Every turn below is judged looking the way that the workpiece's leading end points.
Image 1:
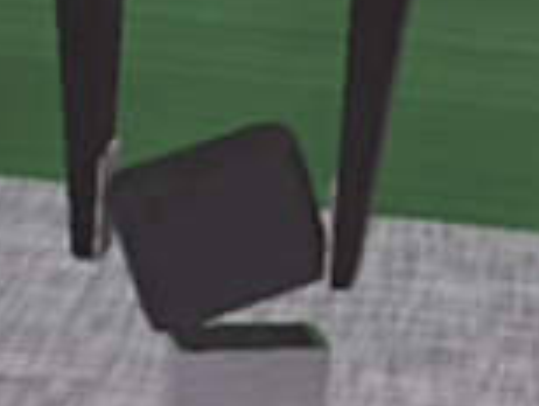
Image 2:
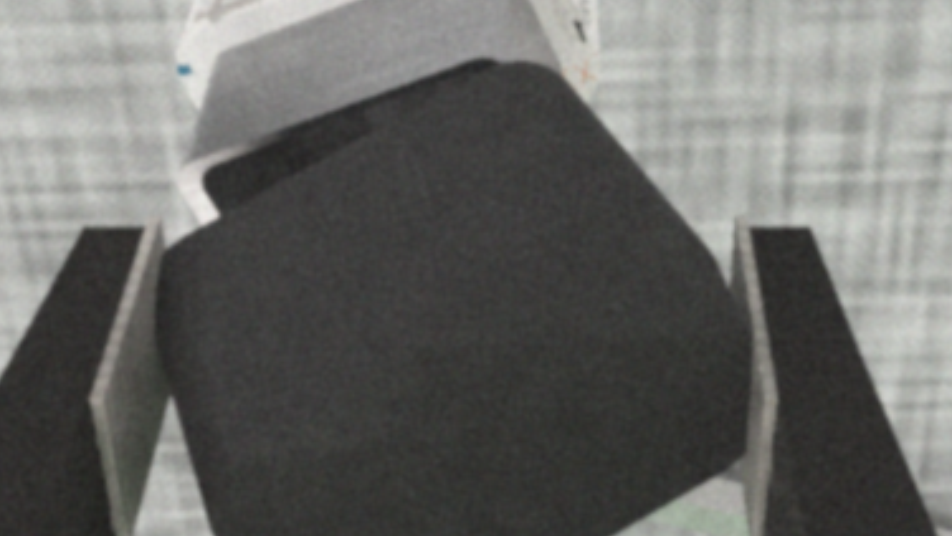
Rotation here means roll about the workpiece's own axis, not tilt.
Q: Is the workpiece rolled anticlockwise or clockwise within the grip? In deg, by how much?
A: anticlockwise, 22.8 deg
